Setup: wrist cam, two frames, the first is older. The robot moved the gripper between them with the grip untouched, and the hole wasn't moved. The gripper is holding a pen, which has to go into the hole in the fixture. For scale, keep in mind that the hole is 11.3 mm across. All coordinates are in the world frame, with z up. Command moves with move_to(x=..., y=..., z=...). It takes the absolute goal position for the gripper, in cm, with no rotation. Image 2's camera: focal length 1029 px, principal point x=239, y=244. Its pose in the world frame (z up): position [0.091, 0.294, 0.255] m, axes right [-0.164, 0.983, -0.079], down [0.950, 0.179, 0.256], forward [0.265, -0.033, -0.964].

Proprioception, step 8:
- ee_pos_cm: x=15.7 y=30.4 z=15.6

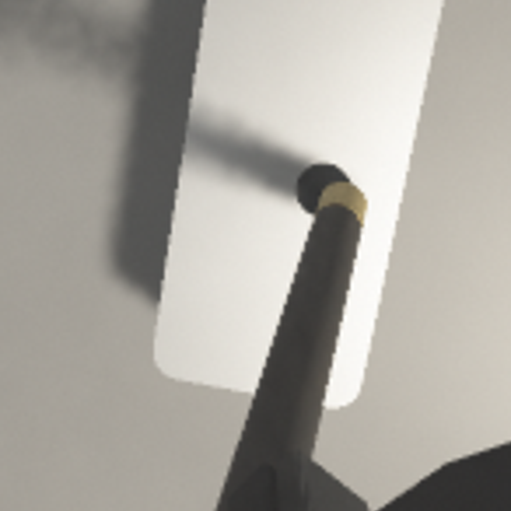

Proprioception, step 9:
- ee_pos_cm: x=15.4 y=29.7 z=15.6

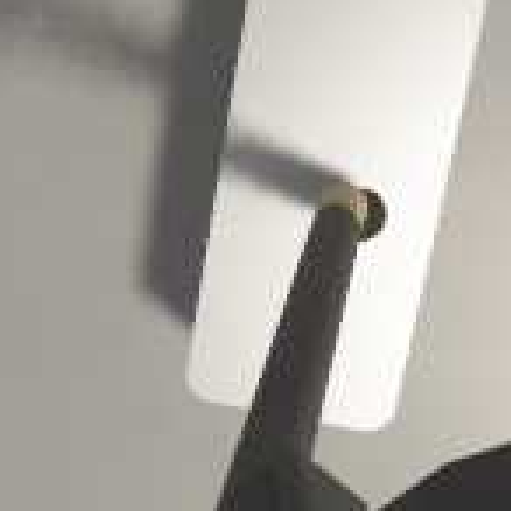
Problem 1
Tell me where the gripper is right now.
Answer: x=15.4 y=29.7 z=15.6

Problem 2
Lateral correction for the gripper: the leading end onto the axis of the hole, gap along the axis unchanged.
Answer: move_to(x=15.6, y=30.1, z=15.6)

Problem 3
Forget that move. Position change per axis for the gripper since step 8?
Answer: x=-0.3 y=-0.7 z=0.0
